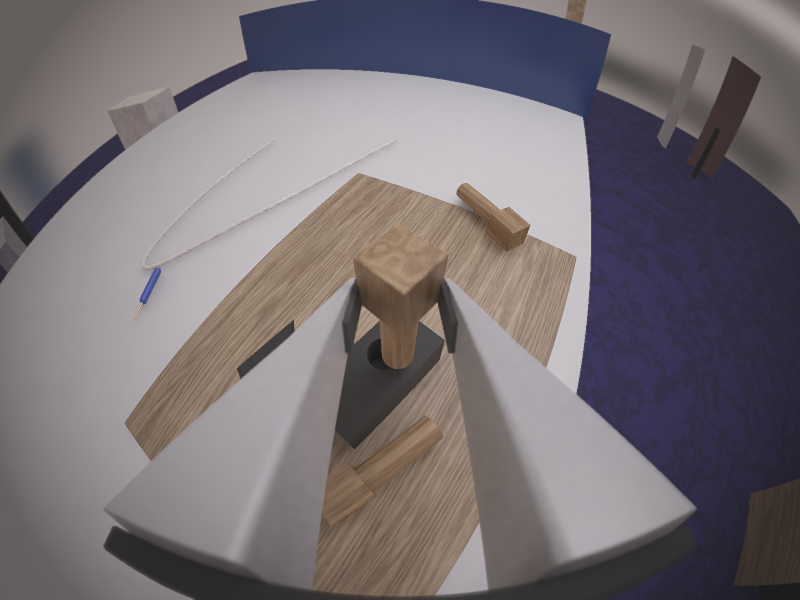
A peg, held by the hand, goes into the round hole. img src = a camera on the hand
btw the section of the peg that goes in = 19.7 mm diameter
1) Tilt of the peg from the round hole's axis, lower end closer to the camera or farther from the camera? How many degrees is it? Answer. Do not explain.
1 degree farther
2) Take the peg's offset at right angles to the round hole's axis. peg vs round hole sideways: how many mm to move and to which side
9 mm, left
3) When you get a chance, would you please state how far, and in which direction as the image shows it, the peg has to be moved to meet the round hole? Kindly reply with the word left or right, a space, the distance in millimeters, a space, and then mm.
left 9 mm
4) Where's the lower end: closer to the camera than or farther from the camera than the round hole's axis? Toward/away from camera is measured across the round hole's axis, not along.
Closer
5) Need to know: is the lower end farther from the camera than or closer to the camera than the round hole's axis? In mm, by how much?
6 mm closer
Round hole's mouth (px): (384, 353)
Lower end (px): (397, 354)
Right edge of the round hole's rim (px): (402, 352)
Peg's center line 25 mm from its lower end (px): (398, 335)
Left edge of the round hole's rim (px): (366, 354)
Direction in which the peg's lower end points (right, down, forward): [-0.02, 0.56, 0.83]
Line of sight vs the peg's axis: 24 degrees
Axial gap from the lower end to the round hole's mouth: 11 mm
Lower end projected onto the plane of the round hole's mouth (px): (397, 361)
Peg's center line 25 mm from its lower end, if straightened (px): (397, 335)
